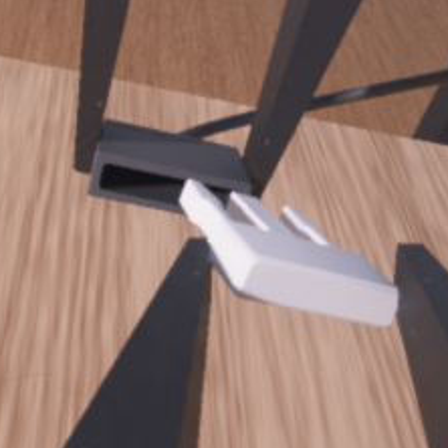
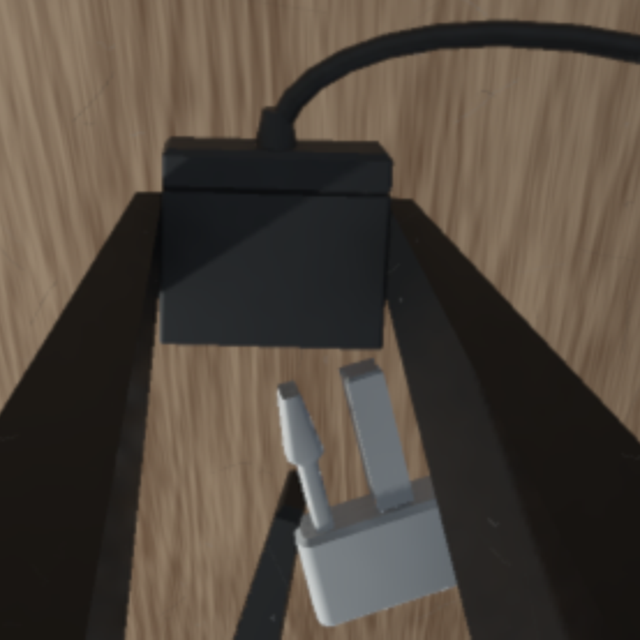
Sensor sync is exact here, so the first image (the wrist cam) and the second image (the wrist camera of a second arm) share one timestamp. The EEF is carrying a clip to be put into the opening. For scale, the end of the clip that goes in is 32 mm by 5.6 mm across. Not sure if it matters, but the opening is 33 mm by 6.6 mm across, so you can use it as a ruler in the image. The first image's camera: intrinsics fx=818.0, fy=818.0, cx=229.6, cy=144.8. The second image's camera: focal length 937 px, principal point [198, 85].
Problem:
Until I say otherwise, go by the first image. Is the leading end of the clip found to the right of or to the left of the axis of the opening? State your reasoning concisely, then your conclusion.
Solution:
Leading end at [239, 205], opening at [170, 190]
Gap along the axis ≈ 4.9 mm
Pushed straight in, it lands at [237, 198]
Its miss has a component of 63.3 px right
Scale that way ≈ 4.31 px/mm
Offset = 63.3 / 4.31 = 14.7 mm
Final answer: Right

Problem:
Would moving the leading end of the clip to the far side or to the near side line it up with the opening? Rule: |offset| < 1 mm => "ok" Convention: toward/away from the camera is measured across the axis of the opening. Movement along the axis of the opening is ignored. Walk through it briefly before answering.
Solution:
The first image: leading end at [239, 205], opening at [170, 190]
The second image: leading end at [359, 368], opening at [269, 334]
Let g be the gap along the axis, d the offset away from the first image's camera, and s the offset to the right in the first image
s ≈ 14.7 mm
In the first image it looks 4.9 mm out along the axis: 0.32 g + 0.94 d - 0.11 s = 4.9
In the second image it looks 4.6 mm out along the axis: 0.91 g - 0.38 d + 0.15 s = 4.6
Solving: g = 4.8 mm, d = 5.3 mm
Final answer: Near side

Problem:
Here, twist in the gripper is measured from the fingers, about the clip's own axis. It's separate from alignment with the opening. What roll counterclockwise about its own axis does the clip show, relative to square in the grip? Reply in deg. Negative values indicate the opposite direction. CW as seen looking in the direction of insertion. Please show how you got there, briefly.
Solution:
Across its leading end, its midline runs from [234, 216] to [244, 194]
Square in the fingers, that would run from [239, 216] to [239, 194]
So it's rolled about 23° clockwise
Final answer: -23

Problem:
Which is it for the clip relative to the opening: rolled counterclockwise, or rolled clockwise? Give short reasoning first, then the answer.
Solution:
Across its leading end, its midline runs from [234, 216] to [244, 194]
Matched to the opening, that would run from [236, 216] to [242, 194]
So it's rolled about 8° clockwise
Final answer: Clockwise

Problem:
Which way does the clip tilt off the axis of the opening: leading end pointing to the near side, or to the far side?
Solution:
Near side

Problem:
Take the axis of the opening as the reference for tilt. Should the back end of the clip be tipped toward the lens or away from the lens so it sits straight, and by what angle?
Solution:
Toward the lens, 7°

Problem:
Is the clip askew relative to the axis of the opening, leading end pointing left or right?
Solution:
Left

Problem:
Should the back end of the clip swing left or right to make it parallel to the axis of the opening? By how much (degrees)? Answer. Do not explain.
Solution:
14° left

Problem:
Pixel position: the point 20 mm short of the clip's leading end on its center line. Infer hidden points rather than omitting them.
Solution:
[274, 243]

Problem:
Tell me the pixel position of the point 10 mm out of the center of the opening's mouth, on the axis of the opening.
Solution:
[172, 205]

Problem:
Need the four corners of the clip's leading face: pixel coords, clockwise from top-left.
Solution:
[188, 179], [296, 208], [286, 230], [179, 202]

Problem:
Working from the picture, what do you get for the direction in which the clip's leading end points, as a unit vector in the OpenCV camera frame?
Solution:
[-0.36, -0.32, 0.88]

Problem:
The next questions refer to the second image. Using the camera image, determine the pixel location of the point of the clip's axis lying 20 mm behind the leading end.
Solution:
[385, 472]

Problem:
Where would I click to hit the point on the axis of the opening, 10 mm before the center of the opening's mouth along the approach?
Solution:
[267, 389]

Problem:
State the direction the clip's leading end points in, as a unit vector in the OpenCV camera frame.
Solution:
[-0.25, -0.95, -0.16]

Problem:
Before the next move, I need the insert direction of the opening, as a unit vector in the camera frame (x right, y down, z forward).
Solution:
[0.02, -0.99, -0.17]

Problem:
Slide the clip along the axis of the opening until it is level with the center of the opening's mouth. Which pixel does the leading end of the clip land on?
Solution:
[361, 340]

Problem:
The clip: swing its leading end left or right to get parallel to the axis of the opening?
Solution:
Right

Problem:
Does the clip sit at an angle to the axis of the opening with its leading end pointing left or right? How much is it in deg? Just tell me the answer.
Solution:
16° left
